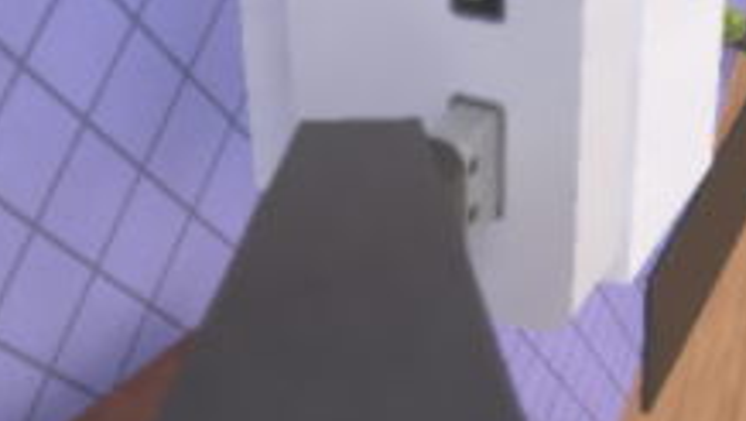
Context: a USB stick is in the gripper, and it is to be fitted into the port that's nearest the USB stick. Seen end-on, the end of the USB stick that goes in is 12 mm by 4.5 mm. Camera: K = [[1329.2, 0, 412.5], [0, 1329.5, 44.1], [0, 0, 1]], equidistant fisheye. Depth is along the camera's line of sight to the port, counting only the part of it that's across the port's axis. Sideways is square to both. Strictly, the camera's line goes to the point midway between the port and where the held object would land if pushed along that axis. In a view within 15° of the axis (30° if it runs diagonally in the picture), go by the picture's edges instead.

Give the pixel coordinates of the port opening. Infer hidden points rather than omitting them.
(477,157)
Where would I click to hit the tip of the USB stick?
(478,159)
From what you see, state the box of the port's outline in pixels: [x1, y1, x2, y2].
[455, 97, 500, 216]
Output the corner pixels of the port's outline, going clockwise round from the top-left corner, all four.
(455,97), (500,107), (499,216), (456,205)
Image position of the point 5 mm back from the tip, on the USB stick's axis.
(455,181)
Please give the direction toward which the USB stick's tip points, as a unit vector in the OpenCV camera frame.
[0.48, -0.36, 0.80]
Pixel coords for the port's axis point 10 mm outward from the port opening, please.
(430,203)
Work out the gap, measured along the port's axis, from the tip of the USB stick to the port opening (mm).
0.2 mm
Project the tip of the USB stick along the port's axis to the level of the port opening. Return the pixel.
(478,158)
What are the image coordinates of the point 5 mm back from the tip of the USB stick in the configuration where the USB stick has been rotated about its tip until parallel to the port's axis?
(455,181)
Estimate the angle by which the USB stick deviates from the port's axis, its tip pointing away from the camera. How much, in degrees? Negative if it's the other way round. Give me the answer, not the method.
0
